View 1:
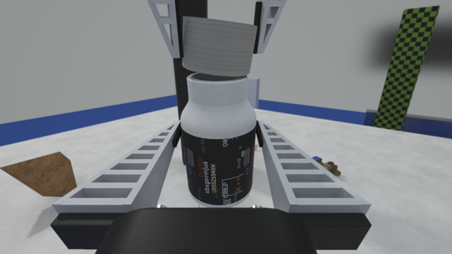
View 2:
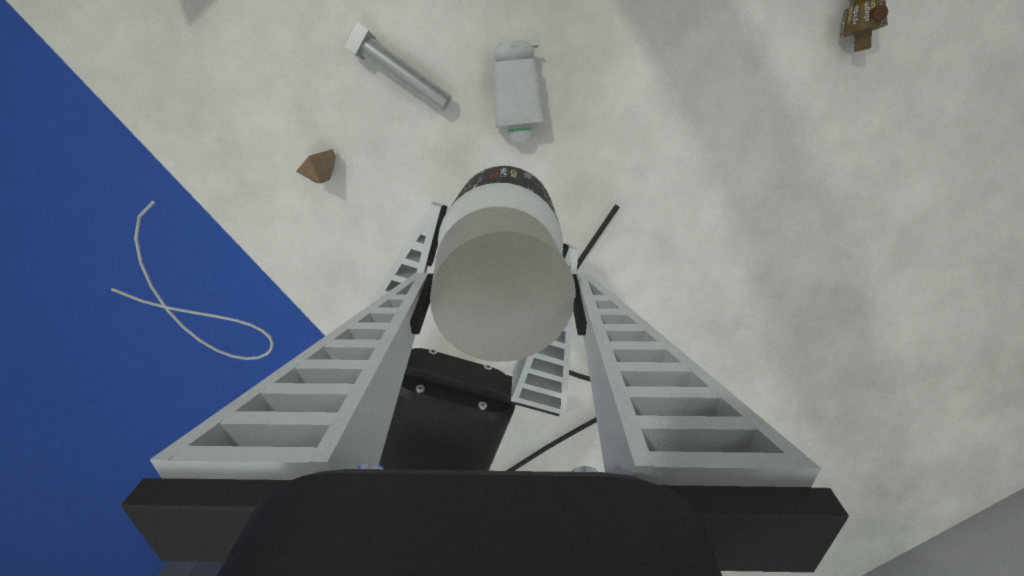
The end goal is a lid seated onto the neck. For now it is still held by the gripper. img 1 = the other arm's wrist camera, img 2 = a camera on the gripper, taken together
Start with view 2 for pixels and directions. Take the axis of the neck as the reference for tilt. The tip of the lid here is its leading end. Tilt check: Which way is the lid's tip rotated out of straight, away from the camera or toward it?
The tip is rotated 2° toward the camera.

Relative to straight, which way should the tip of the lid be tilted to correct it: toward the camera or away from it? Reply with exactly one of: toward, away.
away

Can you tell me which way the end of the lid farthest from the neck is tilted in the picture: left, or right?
Right

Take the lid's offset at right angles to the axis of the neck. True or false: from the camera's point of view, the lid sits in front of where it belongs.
True

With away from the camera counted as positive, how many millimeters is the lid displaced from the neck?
-3 mm
